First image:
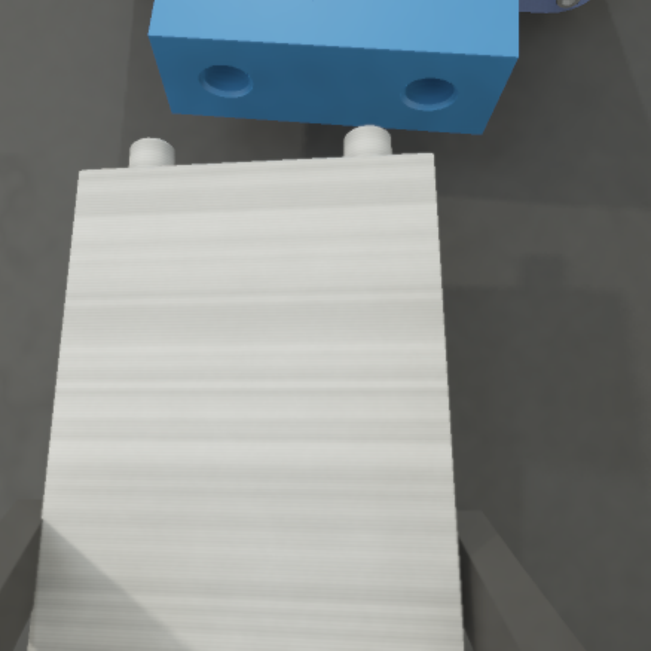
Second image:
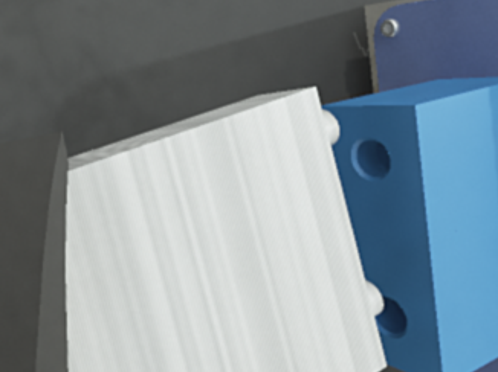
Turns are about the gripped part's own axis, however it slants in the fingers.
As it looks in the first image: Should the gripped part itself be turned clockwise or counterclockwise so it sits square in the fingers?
Clockwise

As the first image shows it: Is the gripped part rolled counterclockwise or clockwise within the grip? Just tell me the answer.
Counterclockwise

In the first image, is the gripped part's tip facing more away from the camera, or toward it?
Away

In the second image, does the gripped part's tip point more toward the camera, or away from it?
Away
